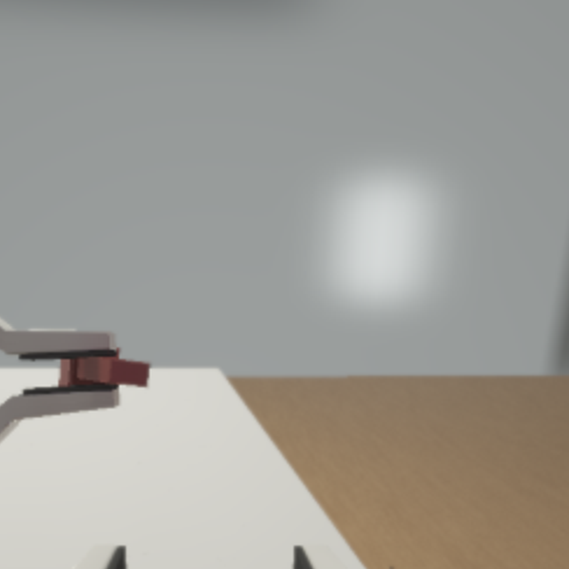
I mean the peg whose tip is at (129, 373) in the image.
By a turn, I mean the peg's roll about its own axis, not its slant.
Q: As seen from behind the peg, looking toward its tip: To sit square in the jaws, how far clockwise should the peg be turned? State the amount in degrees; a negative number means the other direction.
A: 10
